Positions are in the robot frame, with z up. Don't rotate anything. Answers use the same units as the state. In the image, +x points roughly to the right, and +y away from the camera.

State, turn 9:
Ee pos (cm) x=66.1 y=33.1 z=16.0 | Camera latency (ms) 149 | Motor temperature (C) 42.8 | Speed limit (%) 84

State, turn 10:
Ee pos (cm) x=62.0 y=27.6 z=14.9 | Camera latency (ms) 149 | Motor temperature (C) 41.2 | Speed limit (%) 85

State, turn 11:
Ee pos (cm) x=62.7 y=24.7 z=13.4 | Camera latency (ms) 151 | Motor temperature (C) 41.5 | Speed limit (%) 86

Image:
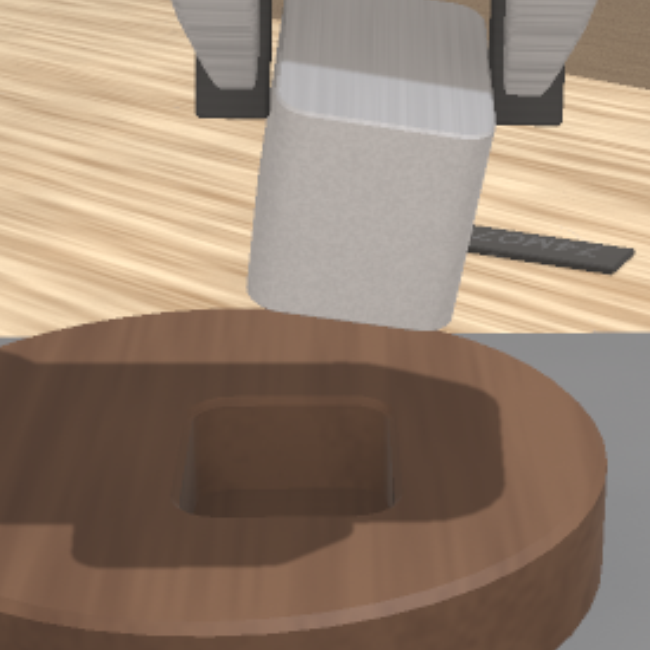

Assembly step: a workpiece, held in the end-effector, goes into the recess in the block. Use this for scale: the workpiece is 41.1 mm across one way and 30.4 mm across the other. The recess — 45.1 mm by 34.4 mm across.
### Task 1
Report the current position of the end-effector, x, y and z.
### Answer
x=62.7 y=24.7 z=13.4
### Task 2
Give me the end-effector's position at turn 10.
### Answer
x=62.0 y=27.6 z=14.9
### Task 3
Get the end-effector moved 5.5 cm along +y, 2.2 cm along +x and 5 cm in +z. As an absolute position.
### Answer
x=64.9 y=30.2 z=18.4
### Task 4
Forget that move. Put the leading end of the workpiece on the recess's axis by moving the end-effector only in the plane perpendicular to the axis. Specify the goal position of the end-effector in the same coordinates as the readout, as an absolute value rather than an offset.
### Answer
x=61.7 y=26.2 z=13.4
